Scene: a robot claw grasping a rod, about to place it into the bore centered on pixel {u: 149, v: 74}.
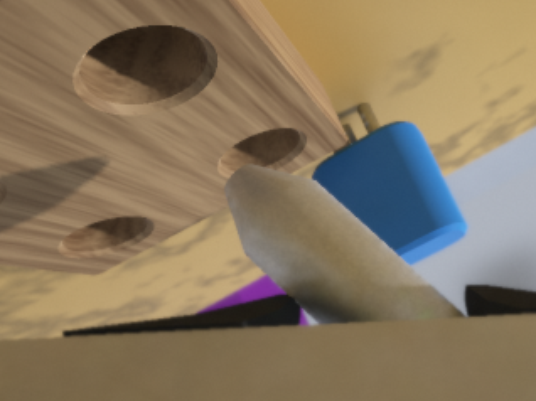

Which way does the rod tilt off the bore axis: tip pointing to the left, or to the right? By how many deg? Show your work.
Tip at (239, 179)
30 mm back along its center line: (344, 276)
If it were straight, that would be at (296, 311)
The difference has a component of 57.5 px to the right
At about 5.05 px/mm, that's 57.5 / 5.05 = 11.4 mm
Its back end leans asin(11.4 / 30) = 22° that way, so its tip points to the left
So: 22° left
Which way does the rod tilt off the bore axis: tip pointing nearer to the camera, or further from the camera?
Further
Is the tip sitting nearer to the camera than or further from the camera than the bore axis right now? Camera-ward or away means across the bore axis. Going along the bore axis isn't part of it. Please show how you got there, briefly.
Tip at (239, 179), bore at (149, 74)
Gap along the axis ≈ 16.0 mm
Pushed straight in, it lands at (211, 113)
Its miss has a component of 56.0 px further from the camera
Scale that way ≈ 2.98 px/mm
Offset = 56.0 / 2.98 = 18.8 mm
So: Further
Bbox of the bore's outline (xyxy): [82, 31, 209, 111]
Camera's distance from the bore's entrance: 11.3 cm
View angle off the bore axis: 55°
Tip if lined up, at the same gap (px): (182, 152)
